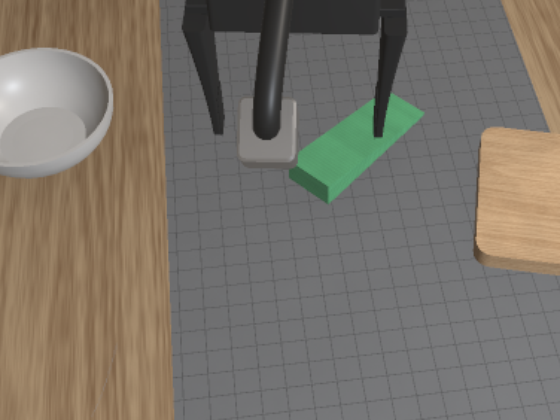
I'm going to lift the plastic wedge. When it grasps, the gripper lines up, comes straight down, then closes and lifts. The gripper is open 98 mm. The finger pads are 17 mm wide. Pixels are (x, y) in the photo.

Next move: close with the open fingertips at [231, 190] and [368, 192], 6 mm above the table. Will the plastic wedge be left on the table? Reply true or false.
true
